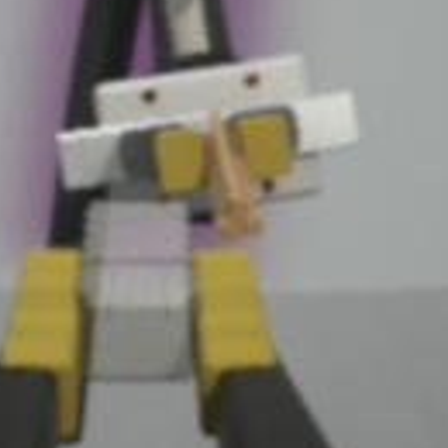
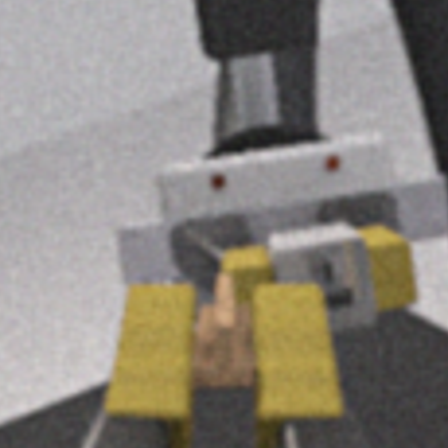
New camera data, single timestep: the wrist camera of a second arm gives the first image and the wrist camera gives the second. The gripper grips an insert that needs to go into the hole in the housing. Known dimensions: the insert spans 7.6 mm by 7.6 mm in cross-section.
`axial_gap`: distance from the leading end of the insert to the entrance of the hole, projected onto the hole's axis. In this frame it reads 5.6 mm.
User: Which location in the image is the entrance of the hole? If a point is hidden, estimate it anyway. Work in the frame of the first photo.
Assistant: [137, 244]
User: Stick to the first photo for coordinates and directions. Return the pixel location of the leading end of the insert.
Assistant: [238, 218]
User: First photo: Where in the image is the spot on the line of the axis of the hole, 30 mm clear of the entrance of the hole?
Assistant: [137, 174]
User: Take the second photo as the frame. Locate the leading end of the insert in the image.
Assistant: [224, 298]
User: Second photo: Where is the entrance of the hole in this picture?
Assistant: [326, 288]
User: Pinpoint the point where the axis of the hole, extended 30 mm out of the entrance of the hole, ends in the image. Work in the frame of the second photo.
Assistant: [346, 318]
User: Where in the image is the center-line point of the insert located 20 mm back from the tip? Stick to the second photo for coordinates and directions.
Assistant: [224, 318]
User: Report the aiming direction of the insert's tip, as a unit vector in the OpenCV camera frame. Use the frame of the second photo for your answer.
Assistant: [0.01, 0.14, 0.99]
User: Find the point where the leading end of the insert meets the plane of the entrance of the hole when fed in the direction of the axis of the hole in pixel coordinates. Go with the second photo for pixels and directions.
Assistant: [224, 293]
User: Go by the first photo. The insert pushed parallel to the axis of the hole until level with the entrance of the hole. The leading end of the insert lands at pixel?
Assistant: [241, 233]
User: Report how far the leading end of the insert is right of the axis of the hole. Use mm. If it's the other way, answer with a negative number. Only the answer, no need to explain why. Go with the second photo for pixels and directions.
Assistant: -17.1
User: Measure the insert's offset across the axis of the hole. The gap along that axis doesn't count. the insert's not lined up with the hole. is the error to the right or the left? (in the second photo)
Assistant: to the left
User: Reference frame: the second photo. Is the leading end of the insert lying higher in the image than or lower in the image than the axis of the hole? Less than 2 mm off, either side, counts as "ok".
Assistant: ok
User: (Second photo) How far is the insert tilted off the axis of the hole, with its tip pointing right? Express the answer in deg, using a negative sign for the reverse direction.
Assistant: 0
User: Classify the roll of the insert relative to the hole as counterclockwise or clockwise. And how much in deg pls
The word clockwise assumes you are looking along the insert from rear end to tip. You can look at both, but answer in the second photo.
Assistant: 9° clockwise
